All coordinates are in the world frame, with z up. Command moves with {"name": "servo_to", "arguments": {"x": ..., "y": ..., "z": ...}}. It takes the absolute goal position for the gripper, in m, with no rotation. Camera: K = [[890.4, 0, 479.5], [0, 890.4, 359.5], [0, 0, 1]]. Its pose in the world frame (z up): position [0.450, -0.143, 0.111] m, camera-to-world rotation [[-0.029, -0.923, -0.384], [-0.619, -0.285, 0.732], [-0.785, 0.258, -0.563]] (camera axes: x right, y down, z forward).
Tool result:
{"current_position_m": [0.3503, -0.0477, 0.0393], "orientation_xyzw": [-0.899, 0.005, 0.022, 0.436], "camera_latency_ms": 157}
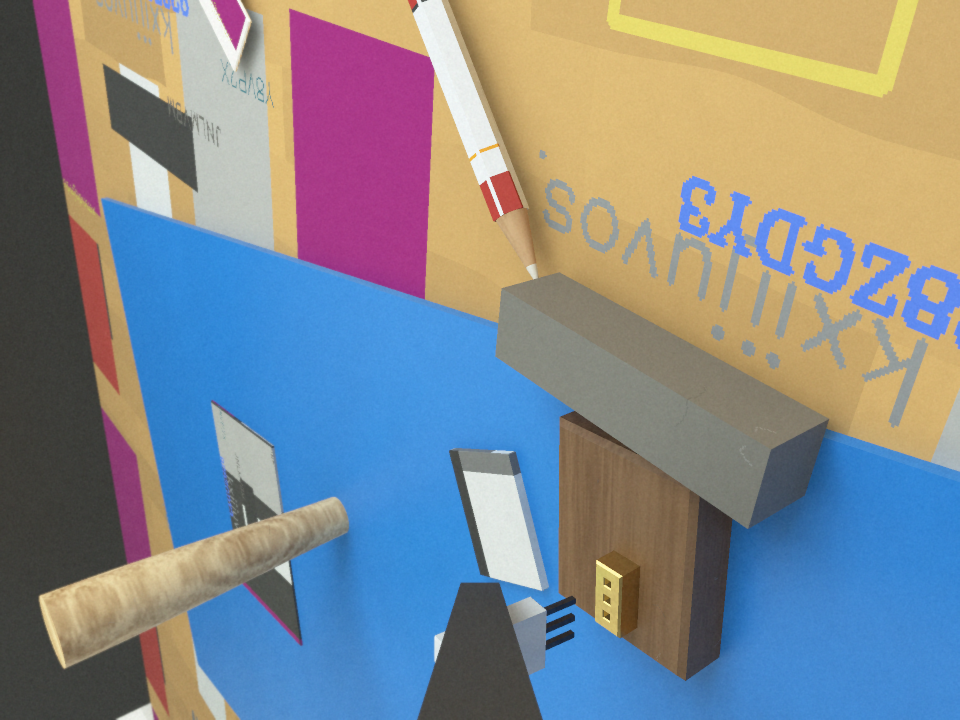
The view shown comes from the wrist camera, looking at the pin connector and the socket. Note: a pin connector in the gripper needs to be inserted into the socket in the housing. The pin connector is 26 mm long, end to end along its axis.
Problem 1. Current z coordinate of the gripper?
0.0393 m
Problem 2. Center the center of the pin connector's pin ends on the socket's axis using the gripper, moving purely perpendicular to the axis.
{"name": "servo_to", "arguments": {"x": 0.3497, "y": -0.0477, "z": 0.0393}}
